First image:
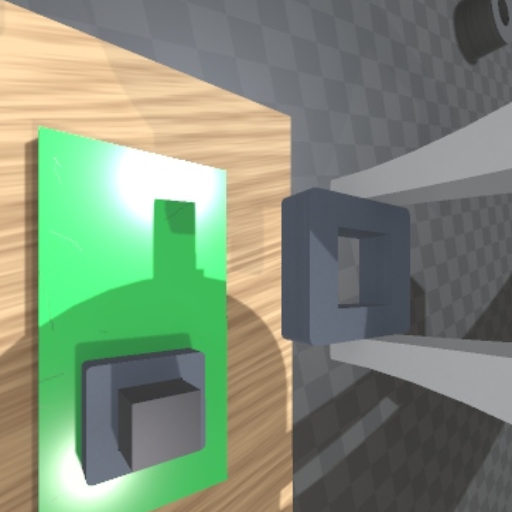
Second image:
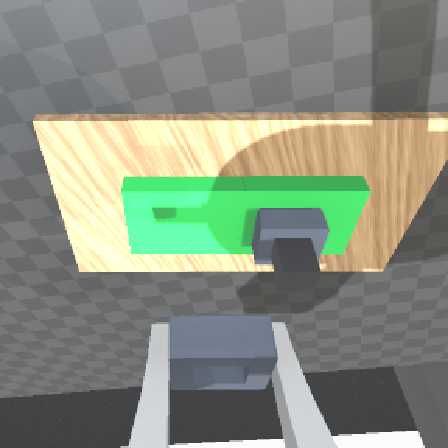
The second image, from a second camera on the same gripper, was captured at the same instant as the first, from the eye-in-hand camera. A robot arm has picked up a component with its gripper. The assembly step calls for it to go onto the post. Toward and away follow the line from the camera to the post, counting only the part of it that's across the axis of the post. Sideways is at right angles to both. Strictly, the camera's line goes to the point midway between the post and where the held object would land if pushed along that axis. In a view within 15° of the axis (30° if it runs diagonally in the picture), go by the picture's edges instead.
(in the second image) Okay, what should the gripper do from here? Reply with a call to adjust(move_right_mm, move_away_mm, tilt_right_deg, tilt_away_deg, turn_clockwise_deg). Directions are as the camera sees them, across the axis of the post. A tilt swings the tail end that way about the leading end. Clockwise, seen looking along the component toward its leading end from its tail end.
adjust(25.1, 27.5, 0, -2, 0)
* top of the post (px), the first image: (168, 428)
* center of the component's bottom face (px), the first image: (334, 270)
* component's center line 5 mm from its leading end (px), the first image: (353, 269)
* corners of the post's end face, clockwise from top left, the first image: (132, 404), (200, 389), (201, 450), (132, 472)
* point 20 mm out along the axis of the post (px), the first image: (211, 469)
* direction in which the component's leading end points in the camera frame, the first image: [-0.64, 0.00, 0.77]
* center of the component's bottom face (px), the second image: (217, 333)
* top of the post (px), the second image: (299, 281)
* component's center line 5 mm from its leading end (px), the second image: (219, 358)
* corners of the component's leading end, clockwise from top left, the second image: (168, 315), (271, 313), (258, 350), (171, 351)
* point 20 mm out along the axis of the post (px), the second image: (317, 353)
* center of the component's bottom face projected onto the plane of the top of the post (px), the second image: (210, 244)
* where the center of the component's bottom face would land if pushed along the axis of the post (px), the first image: (267, 274)
